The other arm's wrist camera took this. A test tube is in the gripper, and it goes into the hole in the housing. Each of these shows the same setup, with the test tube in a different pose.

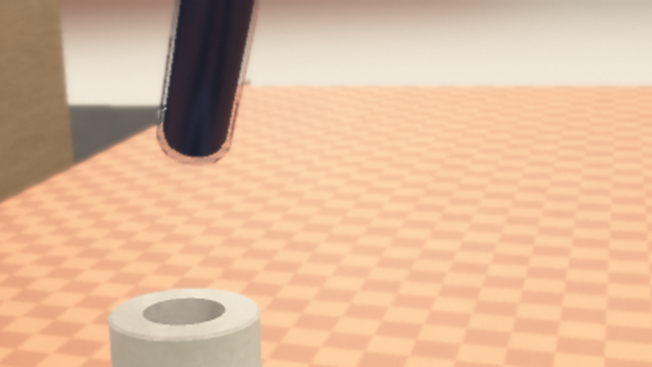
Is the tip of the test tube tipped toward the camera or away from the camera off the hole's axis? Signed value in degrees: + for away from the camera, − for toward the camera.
29
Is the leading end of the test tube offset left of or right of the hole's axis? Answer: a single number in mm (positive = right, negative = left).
2.1
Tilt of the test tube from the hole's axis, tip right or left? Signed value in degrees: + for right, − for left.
-10

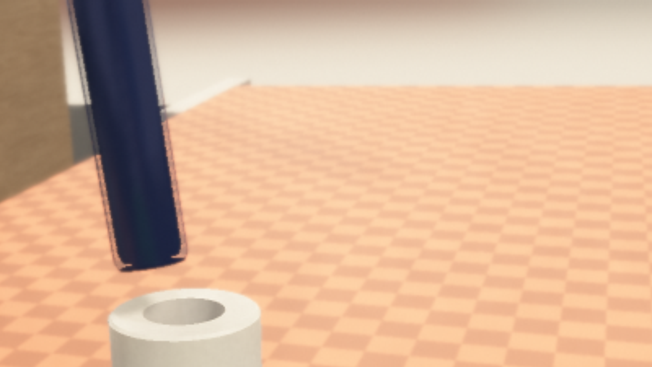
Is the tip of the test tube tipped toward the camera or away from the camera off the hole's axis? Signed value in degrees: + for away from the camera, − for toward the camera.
-8
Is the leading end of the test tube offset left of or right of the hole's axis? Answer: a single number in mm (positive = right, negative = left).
-3.4
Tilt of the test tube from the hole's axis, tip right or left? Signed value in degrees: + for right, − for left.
6

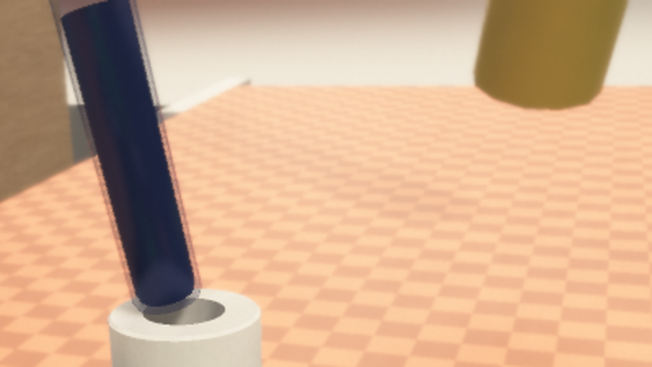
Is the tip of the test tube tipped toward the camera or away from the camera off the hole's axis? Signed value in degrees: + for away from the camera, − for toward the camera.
7
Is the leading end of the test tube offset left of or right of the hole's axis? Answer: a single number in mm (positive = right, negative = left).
-1.8
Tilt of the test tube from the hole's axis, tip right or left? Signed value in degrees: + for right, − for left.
10

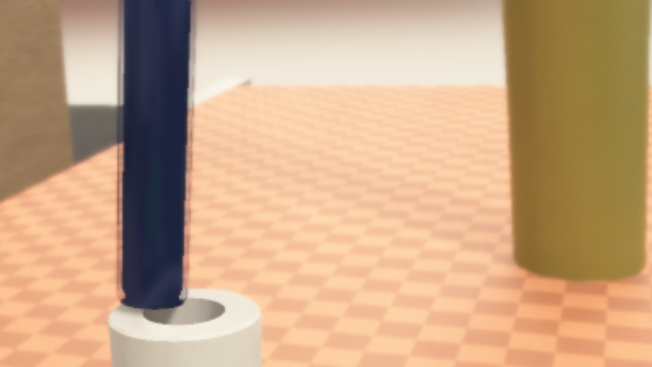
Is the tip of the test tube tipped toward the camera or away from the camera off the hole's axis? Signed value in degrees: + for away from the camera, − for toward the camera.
-5
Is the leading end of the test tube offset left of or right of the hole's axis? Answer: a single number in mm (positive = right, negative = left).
-3.8
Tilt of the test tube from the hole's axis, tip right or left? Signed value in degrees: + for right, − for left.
-5

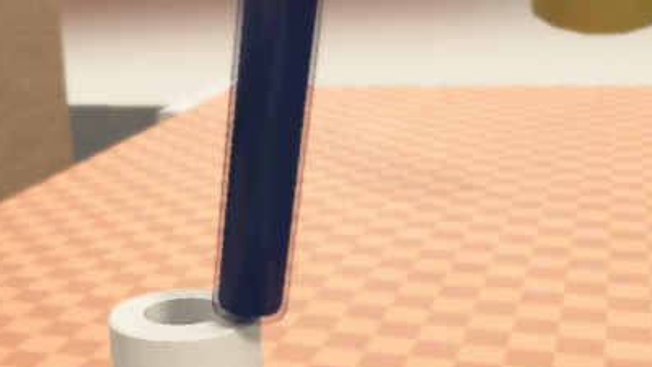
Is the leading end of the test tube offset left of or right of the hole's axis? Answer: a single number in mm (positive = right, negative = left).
7.7
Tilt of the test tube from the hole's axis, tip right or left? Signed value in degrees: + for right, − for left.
-7
